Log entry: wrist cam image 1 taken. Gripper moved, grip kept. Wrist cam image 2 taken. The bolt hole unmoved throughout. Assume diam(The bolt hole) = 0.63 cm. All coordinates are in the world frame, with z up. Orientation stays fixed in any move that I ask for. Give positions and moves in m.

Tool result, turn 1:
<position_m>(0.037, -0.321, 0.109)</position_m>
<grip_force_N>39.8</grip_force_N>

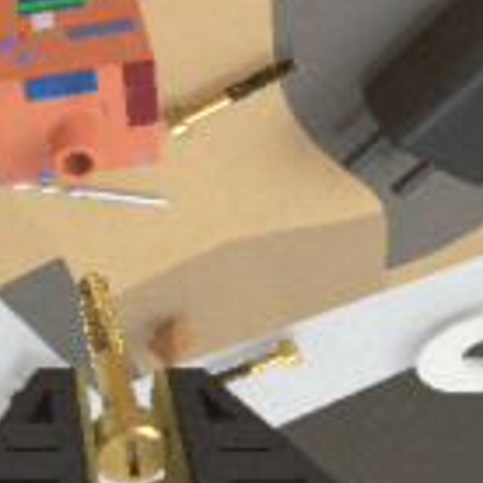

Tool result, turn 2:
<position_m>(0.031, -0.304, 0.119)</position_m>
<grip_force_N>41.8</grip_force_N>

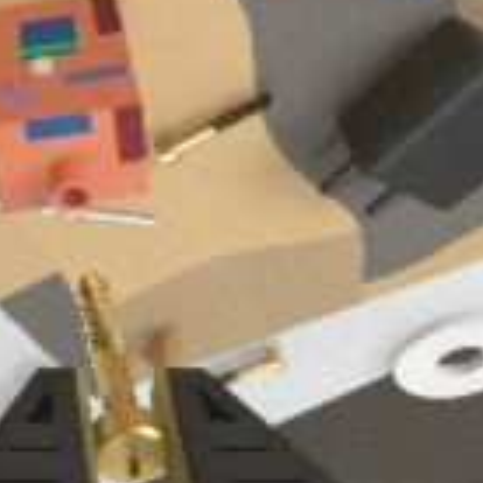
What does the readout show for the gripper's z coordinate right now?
0.119 m

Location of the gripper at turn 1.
(0.037, -0.321, 0.109)
